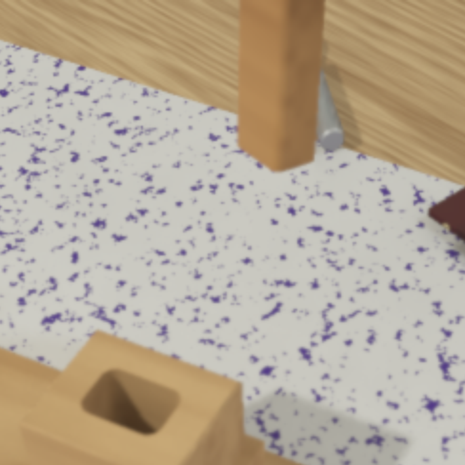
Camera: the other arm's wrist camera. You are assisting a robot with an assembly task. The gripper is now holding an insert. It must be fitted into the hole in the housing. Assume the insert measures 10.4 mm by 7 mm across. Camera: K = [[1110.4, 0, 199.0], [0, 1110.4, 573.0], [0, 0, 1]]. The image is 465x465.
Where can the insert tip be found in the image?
[275, 152]

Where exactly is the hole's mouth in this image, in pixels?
[130, 401]

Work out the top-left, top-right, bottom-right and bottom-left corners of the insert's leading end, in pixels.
[233, 143], [275, 130], [318, 160], [276, 174]

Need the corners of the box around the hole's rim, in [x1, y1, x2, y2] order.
[74, 364, 187, 439]

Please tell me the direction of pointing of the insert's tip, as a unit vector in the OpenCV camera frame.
[0.01, 0.68, 0.73]

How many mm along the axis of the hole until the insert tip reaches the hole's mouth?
10.3 mm

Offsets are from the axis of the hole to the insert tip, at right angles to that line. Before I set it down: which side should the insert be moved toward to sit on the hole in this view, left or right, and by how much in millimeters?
Left, 21.5 millimeters

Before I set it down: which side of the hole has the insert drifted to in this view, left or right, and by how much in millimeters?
Right, 21.5 millimeters

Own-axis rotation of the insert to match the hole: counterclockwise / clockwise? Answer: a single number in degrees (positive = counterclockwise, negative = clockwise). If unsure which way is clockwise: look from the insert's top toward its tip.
28

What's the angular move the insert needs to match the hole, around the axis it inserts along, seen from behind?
28 degrees counterclockwise

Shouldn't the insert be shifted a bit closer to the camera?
Yes

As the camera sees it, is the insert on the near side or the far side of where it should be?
the far side

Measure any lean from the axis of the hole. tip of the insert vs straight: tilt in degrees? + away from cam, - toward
-9°

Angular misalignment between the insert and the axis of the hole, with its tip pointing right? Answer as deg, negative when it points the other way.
-3
